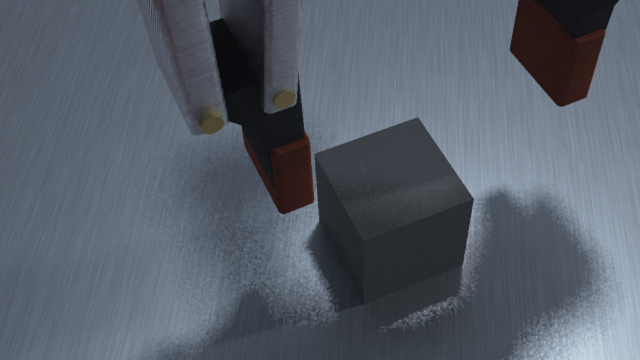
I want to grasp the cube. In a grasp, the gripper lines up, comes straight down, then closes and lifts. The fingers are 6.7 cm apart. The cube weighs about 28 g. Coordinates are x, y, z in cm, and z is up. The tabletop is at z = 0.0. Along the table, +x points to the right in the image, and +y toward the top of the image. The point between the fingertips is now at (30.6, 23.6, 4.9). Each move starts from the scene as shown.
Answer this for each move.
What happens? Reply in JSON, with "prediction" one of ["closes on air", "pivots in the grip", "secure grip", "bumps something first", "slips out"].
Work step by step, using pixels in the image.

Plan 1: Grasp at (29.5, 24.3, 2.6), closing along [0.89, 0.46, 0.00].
Open fingertips: (262, 207) and (473, 116)
Their height above the table: 2.6 cm
Way in: clear.
The fingers overlap it by 0.6 cm from their tips.
Width at the pads: 3.2 cm
Once gripped, the pads press on it head-on.
Weight: about 28 g
Center of mass: (390, 210), 1.0 cm horizontally from the middle of where it's gripped
The pads can hold that.
Answer: {"prediction": "secure grip"}

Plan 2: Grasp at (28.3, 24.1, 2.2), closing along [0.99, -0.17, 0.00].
Open fingertips: (212, 164) and (448, 189)
Their height above the table: 2.2 cm
Way in: a finger hits the cube at (452, 203).
Answer: {"prediction": "bumps something first"}

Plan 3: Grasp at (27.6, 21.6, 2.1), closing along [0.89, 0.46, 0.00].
Open fingertips: (184, 305) and (411, 202)
Their height above the table: 2.1 cm
Way in: a finger hits the cube at (441, 209).
Answer: {"prediction": "bumps something first"}

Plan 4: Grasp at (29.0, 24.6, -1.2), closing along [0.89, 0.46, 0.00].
Open fingertips: (258, 274) and (445, 189)
Their height above the table: -1.2 cm
Way in: a finger hits the table at (213, 237).
Answer: {"prediction": "bumps something first"}
